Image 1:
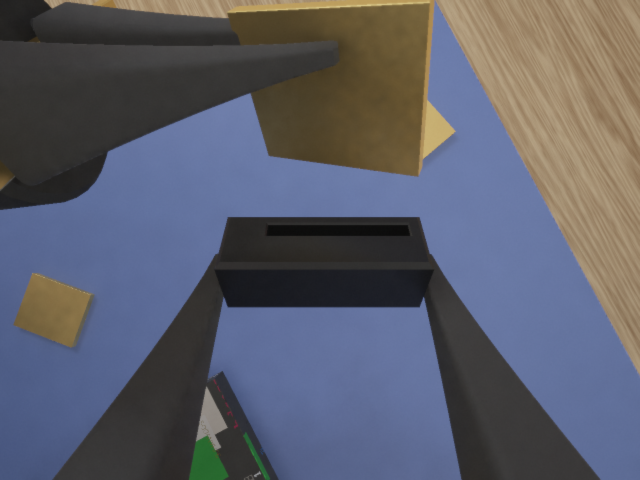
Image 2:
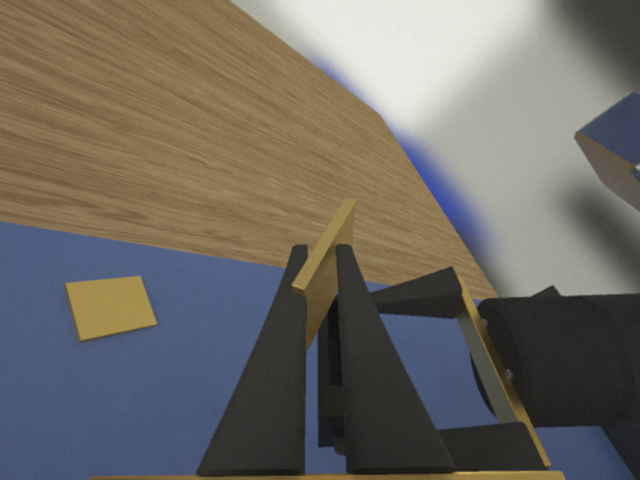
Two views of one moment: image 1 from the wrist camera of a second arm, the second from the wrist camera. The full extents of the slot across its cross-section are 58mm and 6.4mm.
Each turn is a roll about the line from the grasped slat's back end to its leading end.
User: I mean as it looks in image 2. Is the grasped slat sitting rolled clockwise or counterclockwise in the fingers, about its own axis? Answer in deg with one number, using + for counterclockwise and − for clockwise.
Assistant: -24.4
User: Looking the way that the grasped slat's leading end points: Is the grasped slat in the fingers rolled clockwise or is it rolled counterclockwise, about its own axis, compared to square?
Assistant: Clockwise
